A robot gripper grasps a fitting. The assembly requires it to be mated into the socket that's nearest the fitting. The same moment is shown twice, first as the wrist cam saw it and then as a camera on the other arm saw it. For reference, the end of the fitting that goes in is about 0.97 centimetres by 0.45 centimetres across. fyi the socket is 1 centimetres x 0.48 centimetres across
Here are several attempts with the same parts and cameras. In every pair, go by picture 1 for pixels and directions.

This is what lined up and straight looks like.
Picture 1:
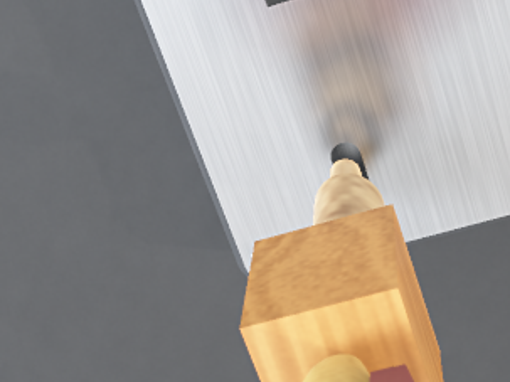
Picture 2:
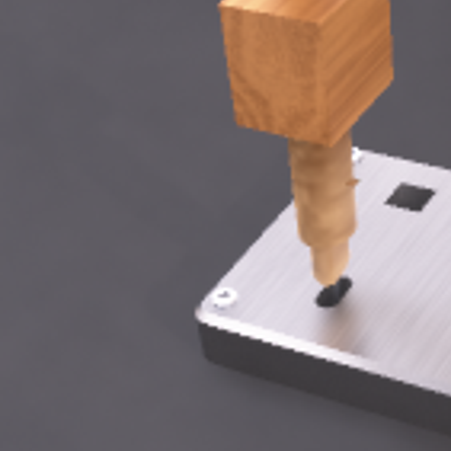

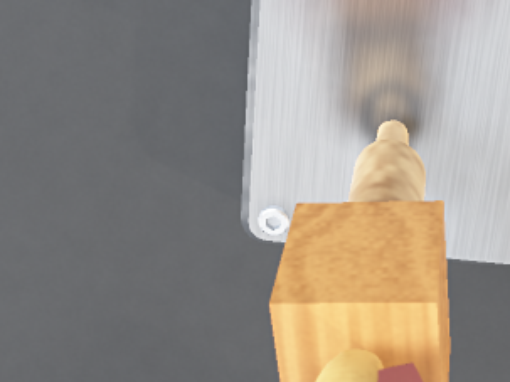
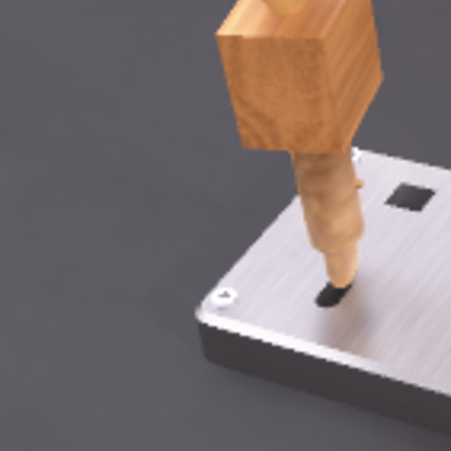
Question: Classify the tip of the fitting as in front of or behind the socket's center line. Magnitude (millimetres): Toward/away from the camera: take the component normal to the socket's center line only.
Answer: 4.7 mm in front

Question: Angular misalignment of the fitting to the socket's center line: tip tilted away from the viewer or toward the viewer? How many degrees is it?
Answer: 4° toward
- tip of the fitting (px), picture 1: [394, 143]
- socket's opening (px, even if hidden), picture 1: [392, 169]
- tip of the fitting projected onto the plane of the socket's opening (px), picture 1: [394, 141]
